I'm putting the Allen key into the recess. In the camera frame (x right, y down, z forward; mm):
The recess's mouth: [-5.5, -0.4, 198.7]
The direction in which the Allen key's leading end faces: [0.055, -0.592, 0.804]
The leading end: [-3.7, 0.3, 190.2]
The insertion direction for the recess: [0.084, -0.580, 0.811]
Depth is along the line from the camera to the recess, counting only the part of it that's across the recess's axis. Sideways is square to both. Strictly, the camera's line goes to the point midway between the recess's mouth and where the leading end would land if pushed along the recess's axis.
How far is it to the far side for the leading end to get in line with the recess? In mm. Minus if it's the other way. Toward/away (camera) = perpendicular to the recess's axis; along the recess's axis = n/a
4.7

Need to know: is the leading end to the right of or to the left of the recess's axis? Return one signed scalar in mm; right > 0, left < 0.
1.6

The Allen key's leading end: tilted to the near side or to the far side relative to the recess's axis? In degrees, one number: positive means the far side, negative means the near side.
-0.5

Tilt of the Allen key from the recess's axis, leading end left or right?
Left
